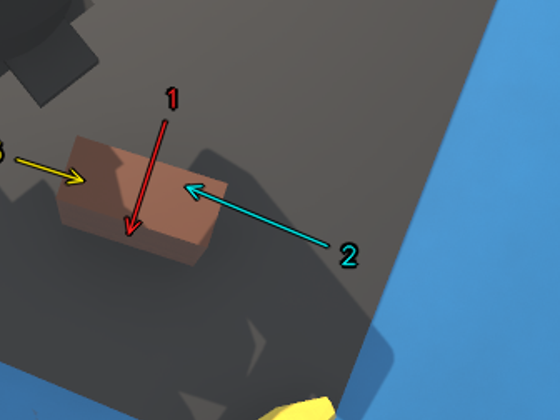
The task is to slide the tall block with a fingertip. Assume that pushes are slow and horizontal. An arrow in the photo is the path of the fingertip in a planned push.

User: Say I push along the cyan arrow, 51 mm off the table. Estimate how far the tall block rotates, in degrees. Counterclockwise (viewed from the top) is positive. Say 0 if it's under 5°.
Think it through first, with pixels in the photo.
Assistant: The push goes from [327, 246] to [187, 187].
In the photo, it goes mostly left.
The center of mass is at [138, 205]. Projected to the push's height, it's at [140, 198].
The push's line passes above the center of mass.
Pushing left, above the center of mass, turns it counterclockwise.
Answer: 13
